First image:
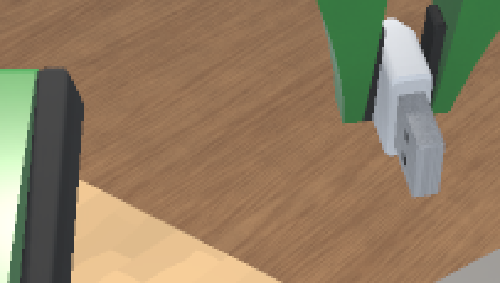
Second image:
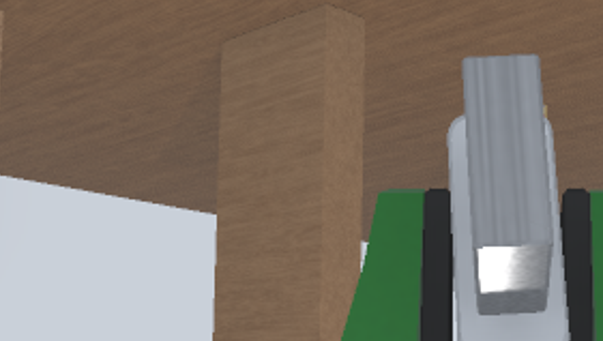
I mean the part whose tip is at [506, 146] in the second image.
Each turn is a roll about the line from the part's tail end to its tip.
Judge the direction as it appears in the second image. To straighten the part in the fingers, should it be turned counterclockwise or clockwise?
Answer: Clockwise
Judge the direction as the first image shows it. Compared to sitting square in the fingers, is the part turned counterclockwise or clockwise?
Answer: Counterclockwise
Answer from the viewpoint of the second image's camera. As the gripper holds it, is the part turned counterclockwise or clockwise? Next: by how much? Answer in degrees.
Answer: 4° counterclockwise
